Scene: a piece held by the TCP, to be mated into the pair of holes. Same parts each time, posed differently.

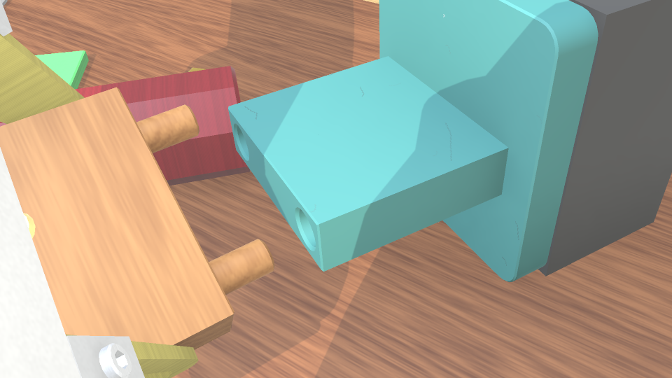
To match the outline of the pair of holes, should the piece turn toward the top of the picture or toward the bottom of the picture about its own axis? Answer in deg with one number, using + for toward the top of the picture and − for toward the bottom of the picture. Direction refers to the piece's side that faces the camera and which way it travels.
29
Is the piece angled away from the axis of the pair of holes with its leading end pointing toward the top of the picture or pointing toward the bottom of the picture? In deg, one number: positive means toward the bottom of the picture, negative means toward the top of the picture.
-3
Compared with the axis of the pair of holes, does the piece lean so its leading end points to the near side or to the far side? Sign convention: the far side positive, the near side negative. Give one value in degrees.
3

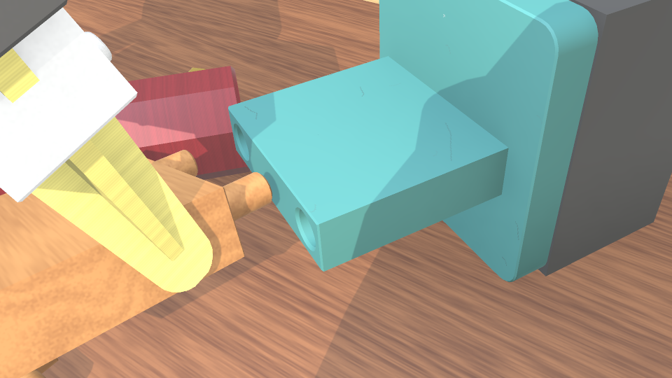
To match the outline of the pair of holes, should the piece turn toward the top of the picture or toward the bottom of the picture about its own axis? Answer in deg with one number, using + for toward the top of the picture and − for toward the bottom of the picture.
-19
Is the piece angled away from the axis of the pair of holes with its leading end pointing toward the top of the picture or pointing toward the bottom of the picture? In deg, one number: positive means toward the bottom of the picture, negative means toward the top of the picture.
-5
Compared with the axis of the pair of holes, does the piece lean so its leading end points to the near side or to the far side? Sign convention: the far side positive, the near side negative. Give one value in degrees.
12
